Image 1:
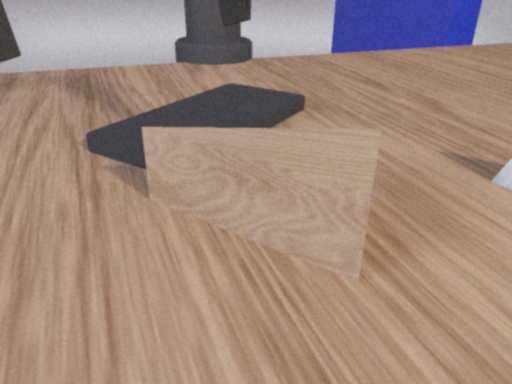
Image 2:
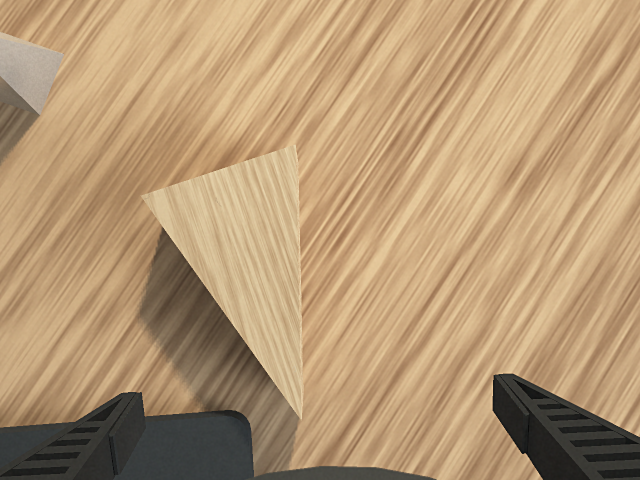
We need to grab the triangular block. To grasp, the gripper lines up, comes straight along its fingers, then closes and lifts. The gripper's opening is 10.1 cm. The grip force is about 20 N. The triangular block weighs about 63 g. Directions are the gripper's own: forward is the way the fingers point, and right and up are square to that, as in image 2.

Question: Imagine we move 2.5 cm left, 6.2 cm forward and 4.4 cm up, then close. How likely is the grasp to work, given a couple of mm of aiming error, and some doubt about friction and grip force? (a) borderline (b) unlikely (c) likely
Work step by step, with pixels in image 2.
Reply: Open fingertips: (116, 225) and (374, 213)
Their height above the table: 2.6 cm
Way in: clear.
The fingers overlap it by 1.1 cm from their tips.
Width at the pads: 5.2 cm
Once gripped, the pads press on it about 15° from head-on.
Weight: about 63 g
Center of mass: (251, 253)
The pads can hold that.
Answer: c

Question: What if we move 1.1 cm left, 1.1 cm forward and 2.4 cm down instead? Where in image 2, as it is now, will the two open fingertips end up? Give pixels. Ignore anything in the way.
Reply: (129, 460) and (445, 444)

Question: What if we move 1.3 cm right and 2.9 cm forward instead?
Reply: (210, 362) and (500, 348)

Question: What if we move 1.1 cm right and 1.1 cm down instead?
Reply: (186, 443) and (528, 425)

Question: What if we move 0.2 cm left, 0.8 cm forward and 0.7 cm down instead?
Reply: (149, 414) and (475, 398)

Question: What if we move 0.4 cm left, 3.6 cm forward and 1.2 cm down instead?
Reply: (170, 385) and (446, 372)

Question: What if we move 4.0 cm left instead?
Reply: (5, 416) and (356, 399)

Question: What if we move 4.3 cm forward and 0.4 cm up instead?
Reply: (180, 336) and (450, 323)
